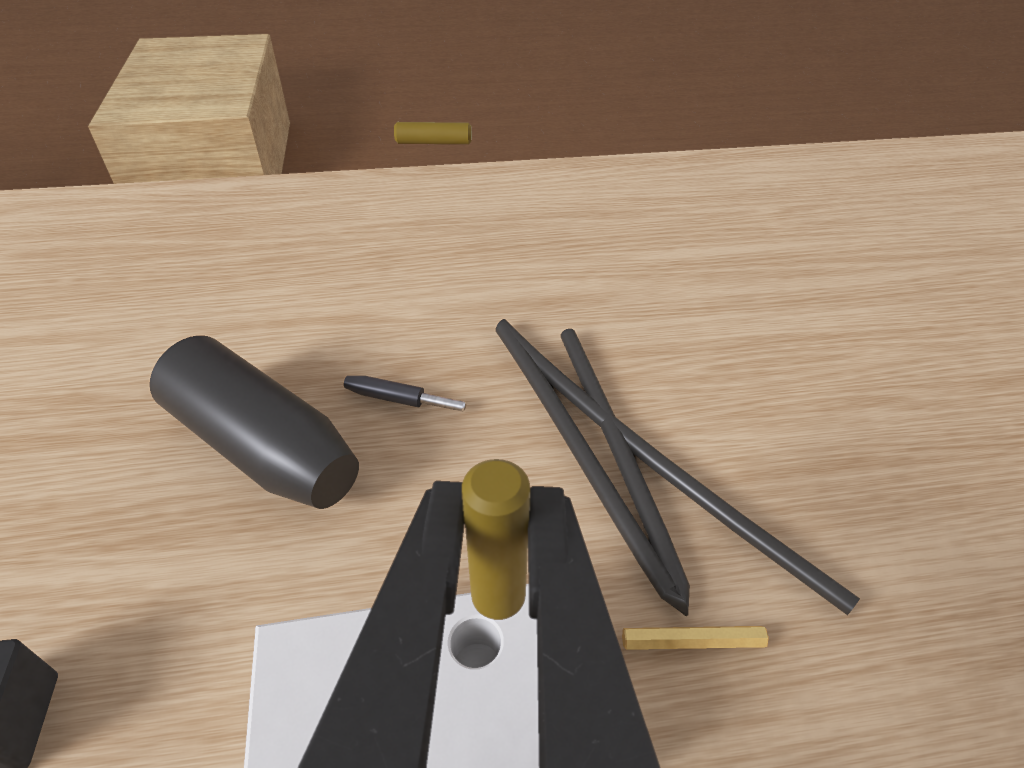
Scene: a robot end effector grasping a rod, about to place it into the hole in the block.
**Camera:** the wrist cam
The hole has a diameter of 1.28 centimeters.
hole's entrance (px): x=475, y=641
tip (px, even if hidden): x=498, y=597
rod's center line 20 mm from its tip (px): x=497, y=552
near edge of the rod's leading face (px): x=499, y=616
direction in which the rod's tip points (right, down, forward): [0.00, 0.68, 0.73]
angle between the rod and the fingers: 70°
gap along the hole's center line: 0.026 m
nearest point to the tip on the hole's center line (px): x=472, y=593
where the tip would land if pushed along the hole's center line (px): x=498, y=644
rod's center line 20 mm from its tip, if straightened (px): x=498, y=551
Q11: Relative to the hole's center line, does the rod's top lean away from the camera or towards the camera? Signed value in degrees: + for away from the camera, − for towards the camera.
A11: 0
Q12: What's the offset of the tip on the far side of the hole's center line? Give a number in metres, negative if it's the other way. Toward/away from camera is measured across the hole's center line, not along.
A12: -0.001
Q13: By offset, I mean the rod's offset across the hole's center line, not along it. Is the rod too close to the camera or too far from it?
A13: Too close
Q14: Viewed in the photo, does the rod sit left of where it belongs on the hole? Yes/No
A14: No
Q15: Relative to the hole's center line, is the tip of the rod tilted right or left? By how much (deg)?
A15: 1° right
